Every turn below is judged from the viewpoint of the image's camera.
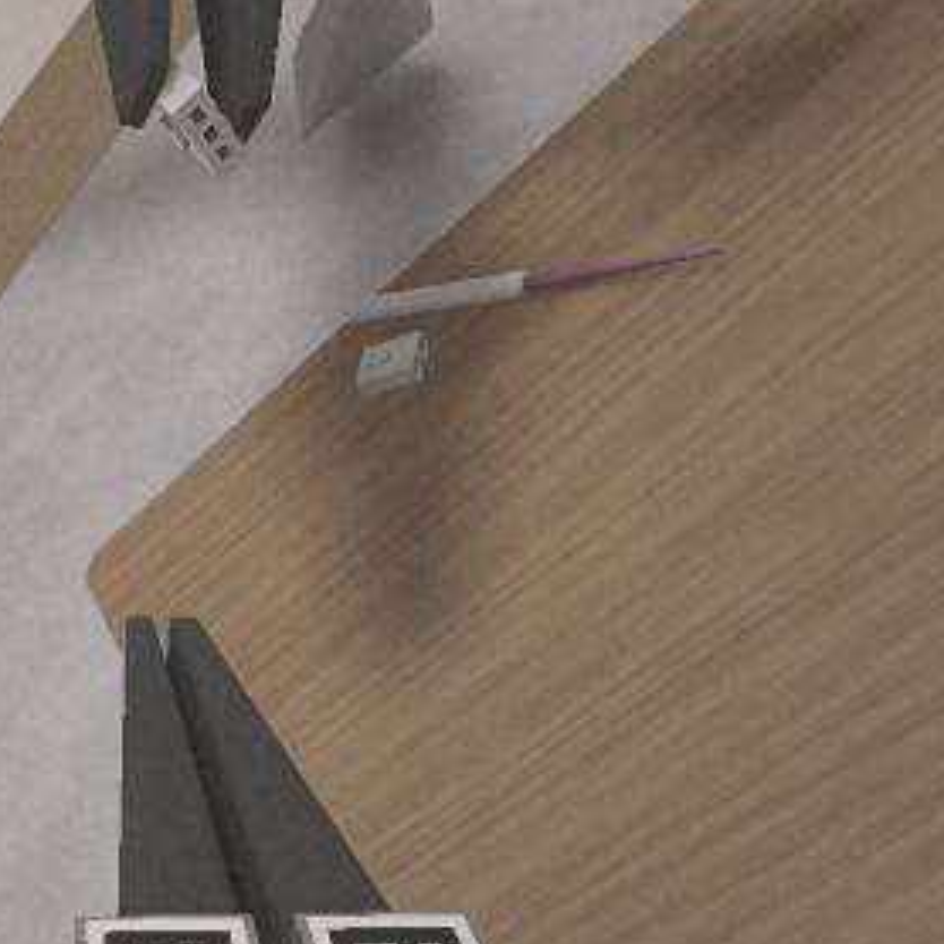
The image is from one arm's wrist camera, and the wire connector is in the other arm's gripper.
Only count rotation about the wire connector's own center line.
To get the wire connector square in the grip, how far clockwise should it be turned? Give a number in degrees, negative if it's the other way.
-31
